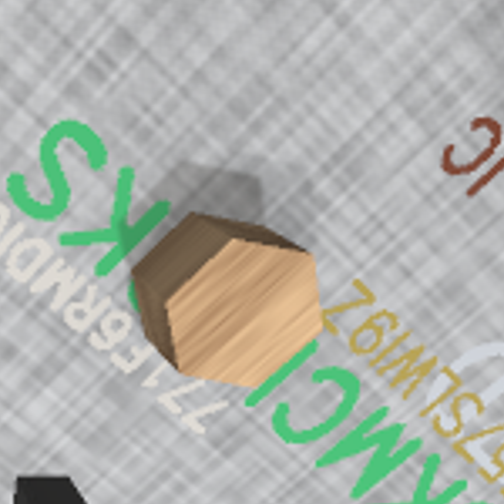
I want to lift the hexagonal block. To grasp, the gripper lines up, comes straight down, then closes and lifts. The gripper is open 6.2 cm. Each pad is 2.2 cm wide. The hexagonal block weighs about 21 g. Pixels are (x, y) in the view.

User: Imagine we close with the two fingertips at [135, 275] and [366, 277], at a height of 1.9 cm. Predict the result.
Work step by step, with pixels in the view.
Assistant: Way in: clear.
The fingers overlap it by 1.0 cm from their tips.
Width at the pads: 4.2 cm
Once gripped, the pads press on it about 10° from head-on.
Weight: about 21 g
Center of mass: [222, 298], 0.8 cm horizontally from the middle of where it's gripped
The pads can hold that.
Answer: It's held firmly, and lifts cleanly.
